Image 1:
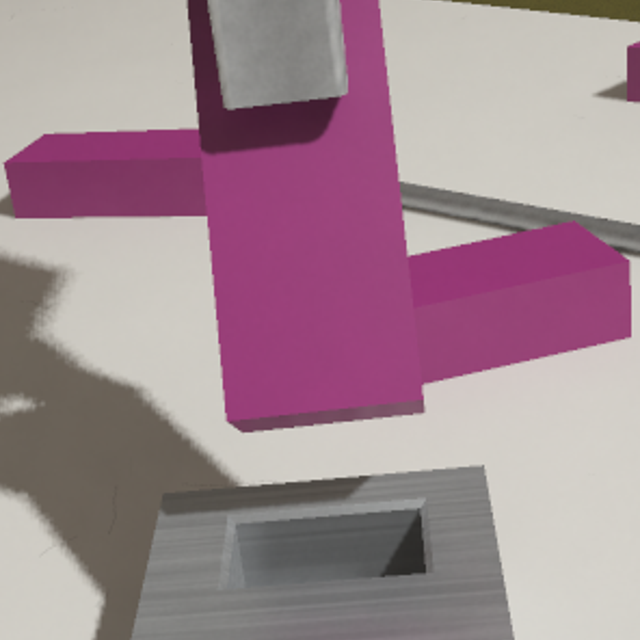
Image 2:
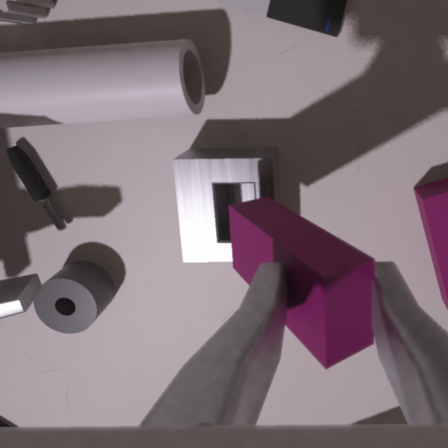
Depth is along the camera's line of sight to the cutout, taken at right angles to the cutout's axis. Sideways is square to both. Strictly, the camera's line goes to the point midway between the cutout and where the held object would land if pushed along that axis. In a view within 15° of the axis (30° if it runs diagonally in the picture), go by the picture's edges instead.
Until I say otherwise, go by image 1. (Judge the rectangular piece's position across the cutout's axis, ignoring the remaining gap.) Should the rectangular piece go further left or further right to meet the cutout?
left
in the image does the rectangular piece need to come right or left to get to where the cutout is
left
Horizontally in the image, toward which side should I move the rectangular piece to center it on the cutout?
The left.
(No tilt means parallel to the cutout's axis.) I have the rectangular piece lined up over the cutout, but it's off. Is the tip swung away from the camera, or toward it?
Toward the camera.
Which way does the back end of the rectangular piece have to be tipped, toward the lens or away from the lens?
Toward the lens
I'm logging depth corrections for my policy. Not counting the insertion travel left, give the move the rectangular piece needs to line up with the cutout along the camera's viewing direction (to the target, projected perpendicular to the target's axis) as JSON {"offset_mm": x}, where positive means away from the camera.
{"offset_mm": -9}
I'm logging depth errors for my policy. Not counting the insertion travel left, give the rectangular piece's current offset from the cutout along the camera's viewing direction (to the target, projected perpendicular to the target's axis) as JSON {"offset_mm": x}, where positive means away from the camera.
{"offset_mm": 9}
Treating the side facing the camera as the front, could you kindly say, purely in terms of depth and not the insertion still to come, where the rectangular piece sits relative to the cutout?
Behind it
